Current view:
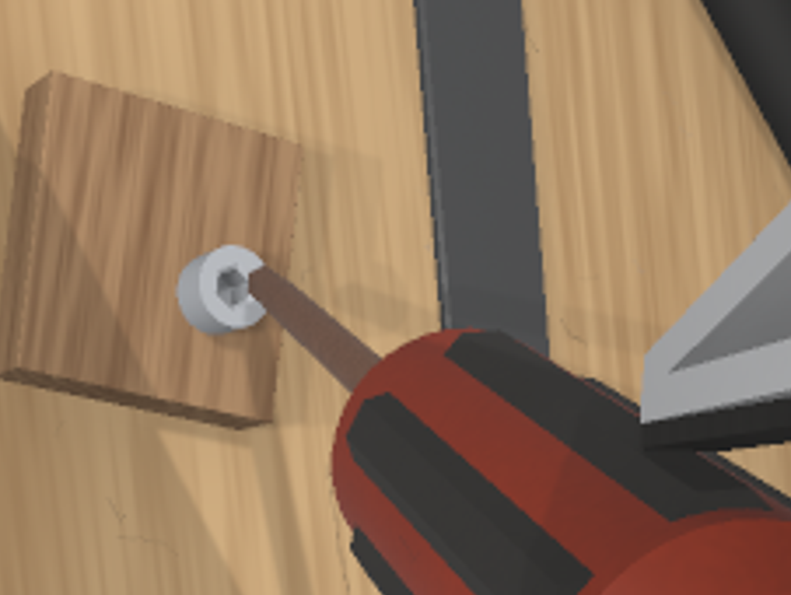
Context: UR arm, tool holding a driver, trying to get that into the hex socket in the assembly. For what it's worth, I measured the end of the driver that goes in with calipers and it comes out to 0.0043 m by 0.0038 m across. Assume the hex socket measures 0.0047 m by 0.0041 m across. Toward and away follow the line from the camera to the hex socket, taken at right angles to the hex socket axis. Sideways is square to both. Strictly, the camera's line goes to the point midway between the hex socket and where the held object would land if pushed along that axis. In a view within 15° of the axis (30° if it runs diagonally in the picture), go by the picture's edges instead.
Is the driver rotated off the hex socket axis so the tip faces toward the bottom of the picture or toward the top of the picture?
up
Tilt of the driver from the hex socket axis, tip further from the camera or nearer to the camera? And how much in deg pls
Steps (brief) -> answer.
Tip at (263, 282)
50 mm back along its center line: (355, 366)
If it were straight, that would be at (506, 192)
The difference has a component of 168.4 px nearer to the camera
At about 8.59 px/mm, that's 168.4 / 8.59 = 19.6 mm
Its back end leans asin(19.6 / 50) = 23° that way, so its tip points further from the camera
Answer: 23° further
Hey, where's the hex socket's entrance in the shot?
(235, 286)
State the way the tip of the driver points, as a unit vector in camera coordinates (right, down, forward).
[-0.19, -0.35, 0.92]
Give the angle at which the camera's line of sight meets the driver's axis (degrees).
14
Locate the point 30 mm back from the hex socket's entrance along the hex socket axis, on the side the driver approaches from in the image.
(361, 238)
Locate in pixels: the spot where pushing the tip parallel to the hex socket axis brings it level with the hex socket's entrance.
(233, 294)
